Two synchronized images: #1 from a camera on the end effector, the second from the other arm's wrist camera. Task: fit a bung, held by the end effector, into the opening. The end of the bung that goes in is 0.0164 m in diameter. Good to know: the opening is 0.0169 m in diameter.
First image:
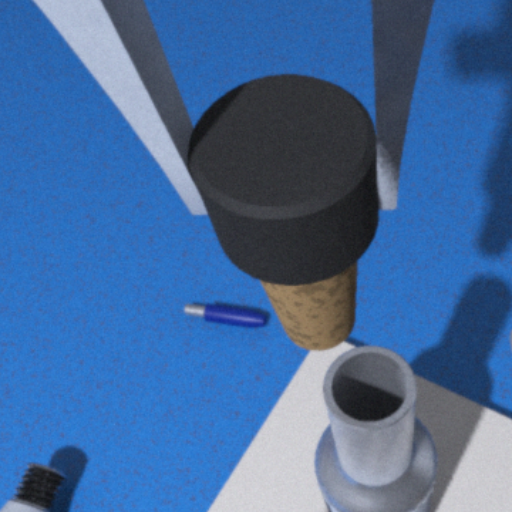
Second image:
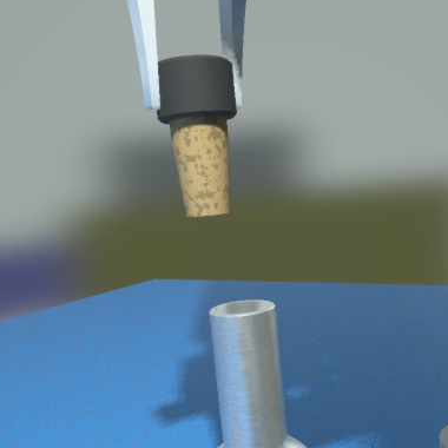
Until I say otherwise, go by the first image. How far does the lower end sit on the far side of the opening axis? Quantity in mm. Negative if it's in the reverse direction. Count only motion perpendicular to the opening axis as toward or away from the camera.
1.2

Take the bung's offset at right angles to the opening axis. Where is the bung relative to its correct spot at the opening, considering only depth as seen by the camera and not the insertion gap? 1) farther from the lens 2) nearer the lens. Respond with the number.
1

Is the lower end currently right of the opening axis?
no

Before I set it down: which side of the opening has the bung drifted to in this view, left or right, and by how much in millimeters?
Left, 7.9 millimeters
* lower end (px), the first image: (319, 318)
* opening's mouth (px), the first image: (369, 386)
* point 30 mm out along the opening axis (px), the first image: (363, 317)
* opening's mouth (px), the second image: (242, 307)
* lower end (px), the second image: (208, 214)
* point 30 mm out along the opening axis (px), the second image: (232, 211)
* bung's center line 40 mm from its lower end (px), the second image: (193, 76)
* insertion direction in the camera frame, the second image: [0.09, 0.99, 0.14]
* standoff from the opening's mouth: 30.0 mm
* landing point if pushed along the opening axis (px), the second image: (218, 312)
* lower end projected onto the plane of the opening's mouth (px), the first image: (333, 386)

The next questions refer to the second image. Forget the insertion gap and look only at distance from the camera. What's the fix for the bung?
Move it away from the camera.

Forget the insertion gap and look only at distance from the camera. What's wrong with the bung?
Too close to the camera.
